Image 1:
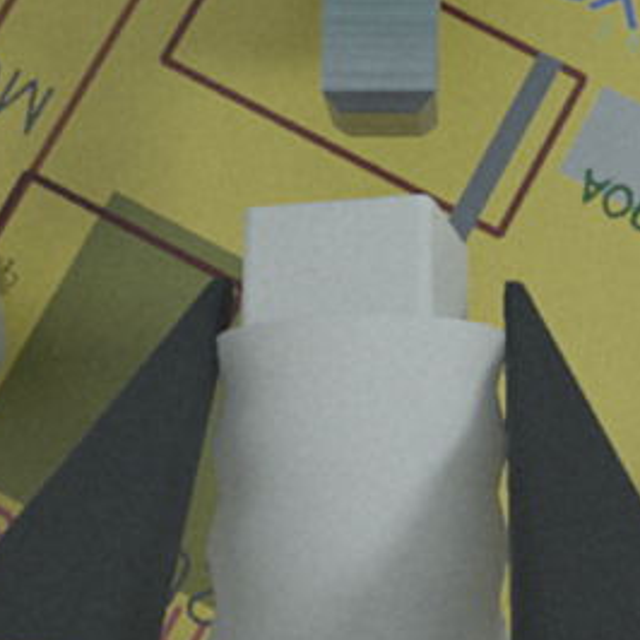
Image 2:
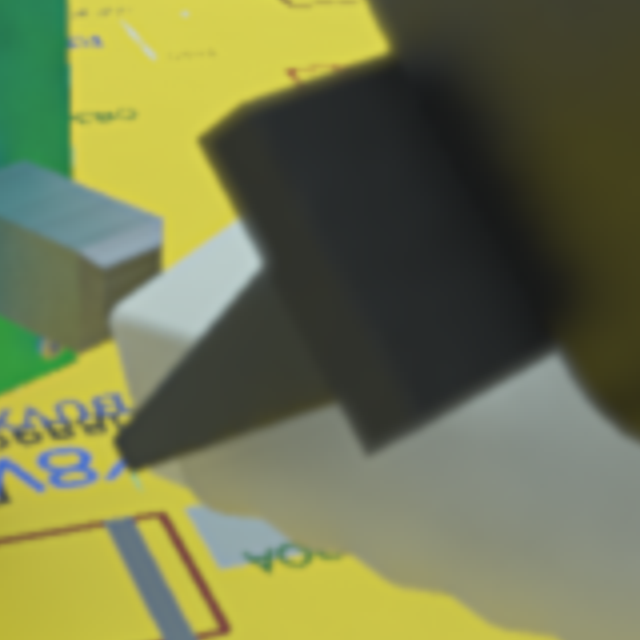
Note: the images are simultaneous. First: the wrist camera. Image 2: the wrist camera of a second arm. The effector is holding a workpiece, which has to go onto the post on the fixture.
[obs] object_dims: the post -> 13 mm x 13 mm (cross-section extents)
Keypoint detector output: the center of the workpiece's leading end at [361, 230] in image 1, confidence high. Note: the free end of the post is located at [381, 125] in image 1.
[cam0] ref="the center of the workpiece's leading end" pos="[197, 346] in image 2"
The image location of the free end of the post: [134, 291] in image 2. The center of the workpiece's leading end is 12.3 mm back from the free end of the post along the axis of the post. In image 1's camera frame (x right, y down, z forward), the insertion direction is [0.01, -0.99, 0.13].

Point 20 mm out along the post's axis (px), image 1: [378, 291]
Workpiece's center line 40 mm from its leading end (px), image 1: [358, 572]
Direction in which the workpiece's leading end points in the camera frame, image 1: [-0.01, -0.98, 0.21]
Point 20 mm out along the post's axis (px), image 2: [262, 349]
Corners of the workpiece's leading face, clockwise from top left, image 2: [105, 312], [244, 213], [278, 376], [149, 480]
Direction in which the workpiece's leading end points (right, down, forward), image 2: [-0.75, -0.22, 0.62]
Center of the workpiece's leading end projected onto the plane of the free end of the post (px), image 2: [119, 310]
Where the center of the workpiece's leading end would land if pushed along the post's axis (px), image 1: [363, 129]

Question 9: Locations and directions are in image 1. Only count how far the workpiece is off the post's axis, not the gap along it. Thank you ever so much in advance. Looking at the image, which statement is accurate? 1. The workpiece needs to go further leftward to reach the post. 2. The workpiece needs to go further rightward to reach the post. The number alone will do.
2

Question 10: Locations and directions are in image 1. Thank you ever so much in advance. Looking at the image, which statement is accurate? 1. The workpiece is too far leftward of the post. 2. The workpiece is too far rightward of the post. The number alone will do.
1

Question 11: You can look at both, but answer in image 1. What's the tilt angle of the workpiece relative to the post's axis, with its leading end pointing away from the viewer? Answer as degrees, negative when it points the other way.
5

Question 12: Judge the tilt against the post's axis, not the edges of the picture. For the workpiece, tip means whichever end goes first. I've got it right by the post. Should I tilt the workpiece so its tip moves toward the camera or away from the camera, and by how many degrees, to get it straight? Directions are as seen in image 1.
Tip toward the camera, 5°

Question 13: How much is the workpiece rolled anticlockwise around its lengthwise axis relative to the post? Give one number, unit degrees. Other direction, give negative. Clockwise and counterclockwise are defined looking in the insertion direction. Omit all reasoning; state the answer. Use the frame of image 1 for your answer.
12

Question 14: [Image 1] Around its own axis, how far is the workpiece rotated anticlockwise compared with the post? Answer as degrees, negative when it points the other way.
12

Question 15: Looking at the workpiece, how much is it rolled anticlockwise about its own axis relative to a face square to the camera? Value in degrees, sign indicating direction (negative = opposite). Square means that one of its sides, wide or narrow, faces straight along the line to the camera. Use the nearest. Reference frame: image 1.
17

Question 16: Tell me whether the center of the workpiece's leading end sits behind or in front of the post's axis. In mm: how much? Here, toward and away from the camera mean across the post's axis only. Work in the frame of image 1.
Behind, 1.7 mm

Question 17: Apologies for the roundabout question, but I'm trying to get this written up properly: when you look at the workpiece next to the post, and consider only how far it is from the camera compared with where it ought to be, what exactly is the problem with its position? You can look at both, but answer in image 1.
It's too far from the camera

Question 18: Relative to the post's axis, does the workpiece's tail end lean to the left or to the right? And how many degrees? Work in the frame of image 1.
Right, 1 degree

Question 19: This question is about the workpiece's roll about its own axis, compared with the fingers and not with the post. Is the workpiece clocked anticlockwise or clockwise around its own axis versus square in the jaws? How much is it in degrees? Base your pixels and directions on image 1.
Anticlockwise, 12 degrees
